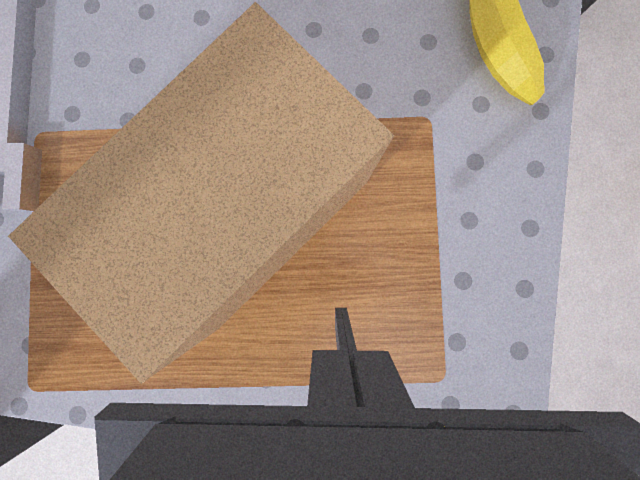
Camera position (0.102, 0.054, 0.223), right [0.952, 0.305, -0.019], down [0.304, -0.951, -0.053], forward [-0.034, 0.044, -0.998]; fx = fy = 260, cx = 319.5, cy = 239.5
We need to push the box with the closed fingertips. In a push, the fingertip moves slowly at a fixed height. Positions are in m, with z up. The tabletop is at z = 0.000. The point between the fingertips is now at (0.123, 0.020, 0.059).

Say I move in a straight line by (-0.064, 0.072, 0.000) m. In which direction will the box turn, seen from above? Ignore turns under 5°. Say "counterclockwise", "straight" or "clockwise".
counterclockwise
